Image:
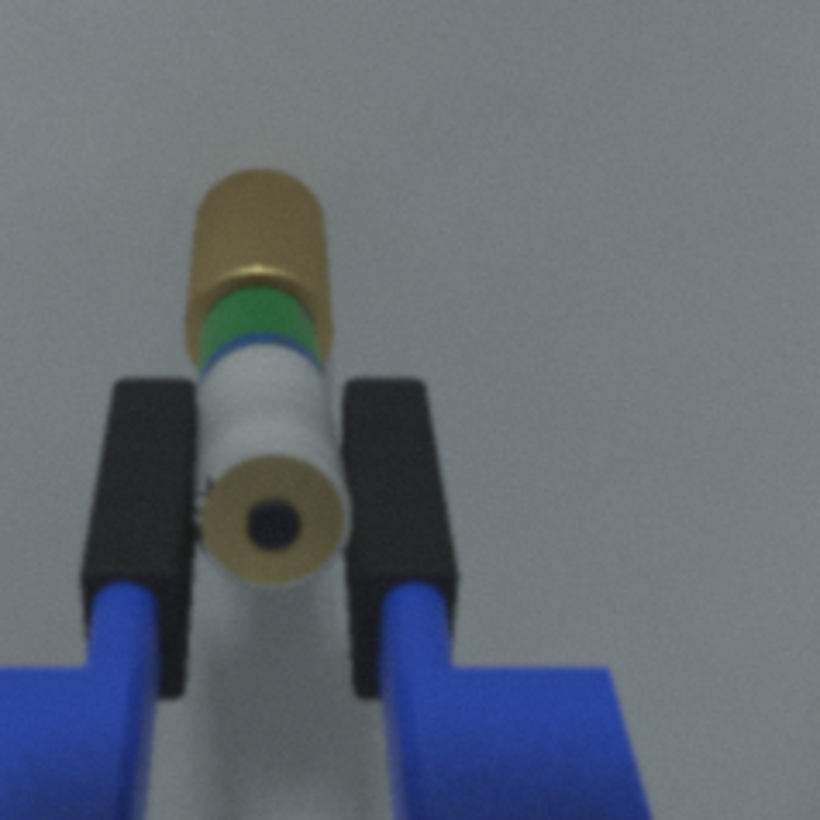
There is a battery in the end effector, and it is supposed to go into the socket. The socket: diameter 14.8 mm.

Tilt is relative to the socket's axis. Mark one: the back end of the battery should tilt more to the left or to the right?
left
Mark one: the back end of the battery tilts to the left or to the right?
right
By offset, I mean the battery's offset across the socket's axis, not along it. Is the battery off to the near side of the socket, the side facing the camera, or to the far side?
near
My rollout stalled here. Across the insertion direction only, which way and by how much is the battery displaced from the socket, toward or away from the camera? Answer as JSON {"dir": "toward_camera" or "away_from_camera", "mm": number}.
{"dir": "toward_camera", "mm": 4}
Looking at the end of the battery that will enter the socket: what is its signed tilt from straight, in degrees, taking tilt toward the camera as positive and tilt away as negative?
-11°
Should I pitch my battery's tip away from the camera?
No.
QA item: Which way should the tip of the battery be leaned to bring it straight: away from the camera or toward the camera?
The tip should be leaned 11° toward the camera.
